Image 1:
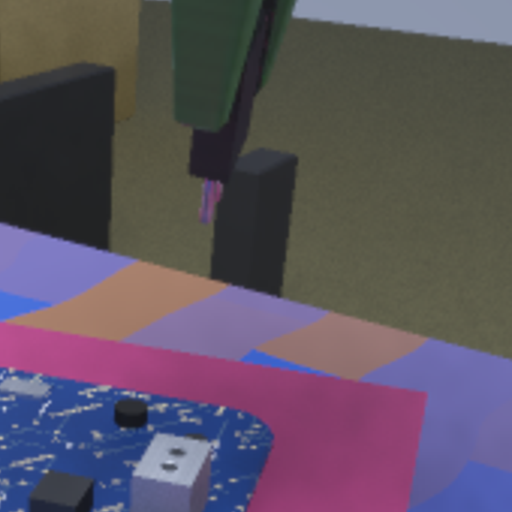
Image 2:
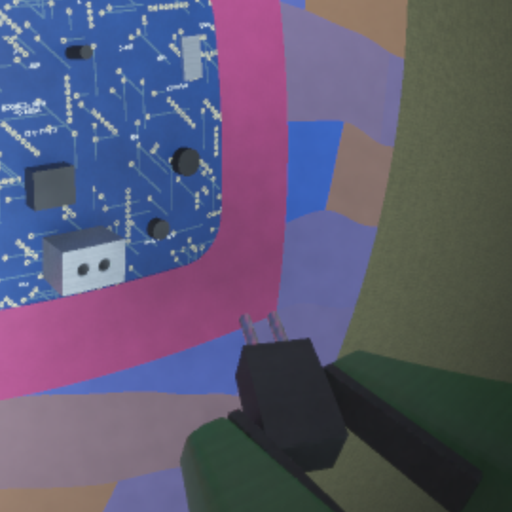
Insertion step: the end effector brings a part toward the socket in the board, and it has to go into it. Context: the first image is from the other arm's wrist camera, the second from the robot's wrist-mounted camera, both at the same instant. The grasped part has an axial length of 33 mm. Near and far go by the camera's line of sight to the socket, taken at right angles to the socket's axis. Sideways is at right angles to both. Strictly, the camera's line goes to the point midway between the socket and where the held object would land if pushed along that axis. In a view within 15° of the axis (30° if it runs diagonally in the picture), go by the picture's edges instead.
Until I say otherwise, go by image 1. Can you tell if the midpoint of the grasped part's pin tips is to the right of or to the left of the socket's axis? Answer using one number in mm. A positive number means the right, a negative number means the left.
2.7
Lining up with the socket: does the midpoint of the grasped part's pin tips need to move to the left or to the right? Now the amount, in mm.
left, 2.7 mm
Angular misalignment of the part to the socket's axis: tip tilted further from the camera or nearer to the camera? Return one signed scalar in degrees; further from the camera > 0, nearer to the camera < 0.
28
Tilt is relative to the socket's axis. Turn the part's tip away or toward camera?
toward
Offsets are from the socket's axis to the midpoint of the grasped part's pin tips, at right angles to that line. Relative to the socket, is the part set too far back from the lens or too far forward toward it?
Too far back from the lens, 12.8 mm.
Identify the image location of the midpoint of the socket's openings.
[173, 458]
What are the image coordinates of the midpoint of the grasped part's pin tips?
[210, 208]
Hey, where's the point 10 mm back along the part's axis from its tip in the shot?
[217, 159]
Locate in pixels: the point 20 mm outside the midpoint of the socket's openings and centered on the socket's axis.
[181, 349]
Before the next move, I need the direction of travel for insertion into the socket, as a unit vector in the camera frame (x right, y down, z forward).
[-0.02, 0.85, 0.53]
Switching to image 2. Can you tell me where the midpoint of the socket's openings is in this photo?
[94, 267]
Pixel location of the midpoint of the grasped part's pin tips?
[258, 317]
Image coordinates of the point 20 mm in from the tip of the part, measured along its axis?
[284, 395]
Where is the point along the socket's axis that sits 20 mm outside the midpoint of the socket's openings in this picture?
[140, 301]
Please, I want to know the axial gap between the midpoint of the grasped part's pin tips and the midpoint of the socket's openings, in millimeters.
38.8 mm
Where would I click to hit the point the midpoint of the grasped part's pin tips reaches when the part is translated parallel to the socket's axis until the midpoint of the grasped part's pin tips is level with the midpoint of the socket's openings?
[146, 254]
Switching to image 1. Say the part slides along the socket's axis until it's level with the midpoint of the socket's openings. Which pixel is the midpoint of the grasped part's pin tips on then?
[192, 423]
